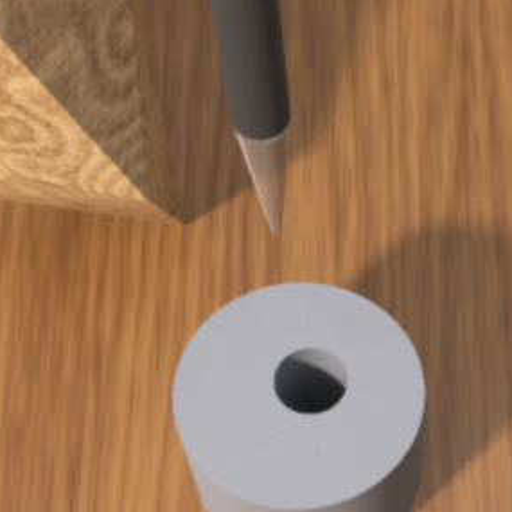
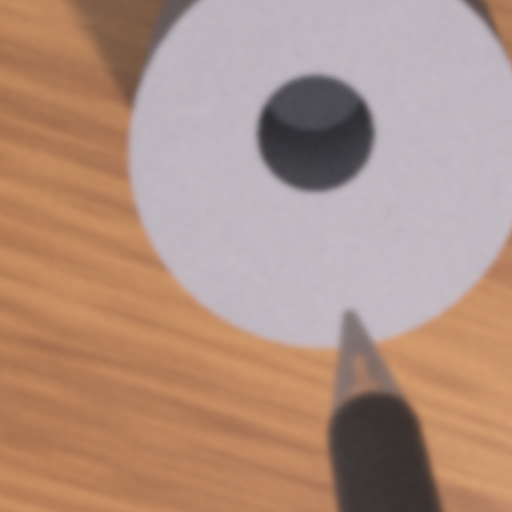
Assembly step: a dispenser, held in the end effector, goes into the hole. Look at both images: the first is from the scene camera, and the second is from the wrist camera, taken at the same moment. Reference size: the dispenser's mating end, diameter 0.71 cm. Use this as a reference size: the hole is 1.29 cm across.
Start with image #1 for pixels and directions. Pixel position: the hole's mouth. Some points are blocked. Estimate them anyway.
(310, 381)

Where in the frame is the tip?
(276, 230)

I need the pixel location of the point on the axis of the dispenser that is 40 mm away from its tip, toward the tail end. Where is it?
(252, 53)

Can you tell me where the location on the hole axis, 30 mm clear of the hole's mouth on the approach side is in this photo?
(299, 294)

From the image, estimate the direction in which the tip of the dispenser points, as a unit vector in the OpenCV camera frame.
[-0.03, 0.33, 0.94]

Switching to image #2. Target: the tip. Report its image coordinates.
(350, 316)

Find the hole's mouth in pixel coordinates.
(315, 134)

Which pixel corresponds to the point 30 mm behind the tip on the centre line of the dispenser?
(376, 446)

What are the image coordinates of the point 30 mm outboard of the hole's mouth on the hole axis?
(319, 213)

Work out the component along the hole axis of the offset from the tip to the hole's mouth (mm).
53.1 mm

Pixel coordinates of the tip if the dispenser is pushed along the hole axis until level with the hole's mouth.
(337, 157)

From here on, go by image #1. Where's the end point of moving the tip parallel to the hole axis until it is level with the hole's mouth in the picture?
(300, 396)

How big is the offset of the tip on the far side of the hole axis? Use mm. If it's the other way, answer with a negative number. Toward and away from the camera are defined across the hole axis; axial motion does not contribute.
-2.8

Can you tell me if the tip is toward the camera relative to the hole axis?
Yes

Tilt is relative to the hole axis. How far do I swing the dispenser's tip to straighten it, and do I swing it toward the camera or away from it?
2°, toward the camera

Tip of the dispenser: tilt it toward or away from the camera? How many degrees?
Toward, 2°
